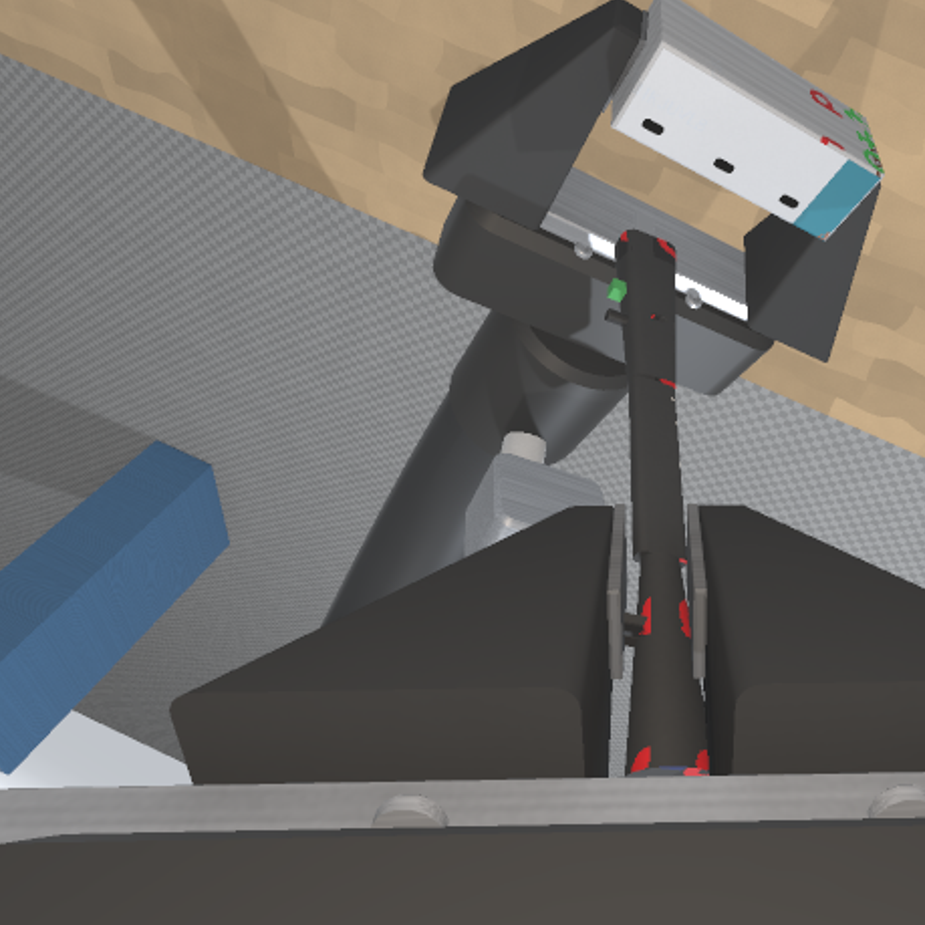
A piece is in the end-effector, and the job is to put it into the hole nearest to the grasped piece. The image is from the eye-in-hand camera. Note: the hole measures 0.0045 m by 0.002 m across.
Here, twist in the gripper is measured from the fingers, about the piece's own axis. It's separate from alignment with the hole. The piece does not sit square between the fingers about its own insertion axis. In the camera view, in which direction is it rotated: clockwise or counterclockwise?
Clockwise

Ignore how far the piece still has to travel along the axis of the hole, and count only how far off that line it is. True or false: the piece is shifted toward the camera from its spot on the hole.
False

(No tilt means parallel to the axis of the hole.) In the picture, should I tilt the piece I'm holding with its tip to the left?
No

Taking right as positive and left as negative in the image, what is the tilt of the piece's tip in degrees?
-2°

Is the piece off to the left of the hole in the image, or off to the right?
It's off to the left.

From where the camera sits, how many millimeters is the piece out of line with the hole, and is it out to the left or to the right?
2.0 mm, to the left
